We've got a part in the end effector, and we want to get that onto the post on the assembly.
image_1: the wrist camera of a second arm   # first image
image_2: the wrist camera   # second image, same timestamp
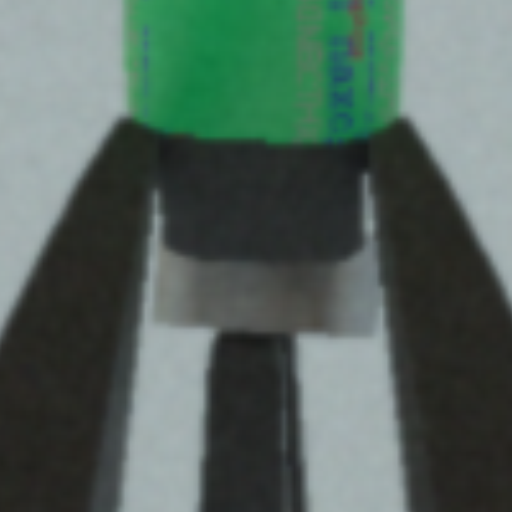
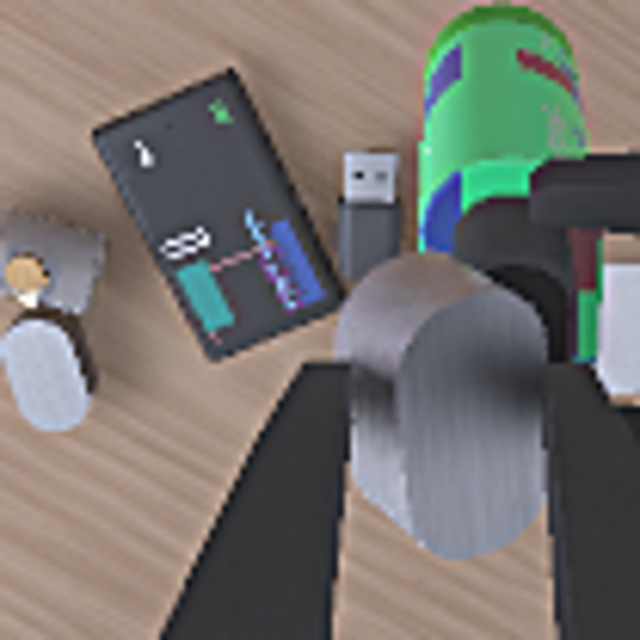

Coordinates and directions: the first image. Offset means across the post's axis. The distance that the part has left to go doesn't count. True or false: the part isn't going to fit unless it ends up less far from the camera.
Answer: True
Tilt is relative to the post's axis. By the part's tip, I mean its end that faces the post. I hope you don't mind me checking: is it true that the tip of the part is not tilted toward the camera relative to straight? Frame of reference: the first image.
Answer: Yes
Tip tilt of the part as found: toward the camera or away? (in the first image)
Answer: As found, the tip is tilted 31° away from the camera.
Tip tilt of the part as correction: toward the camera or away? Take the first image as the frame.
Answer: As correction, the tip should be tilted 31° toward the camera.
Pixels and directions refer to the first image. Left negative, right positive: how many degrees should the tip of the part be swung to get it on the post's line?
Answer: -3°
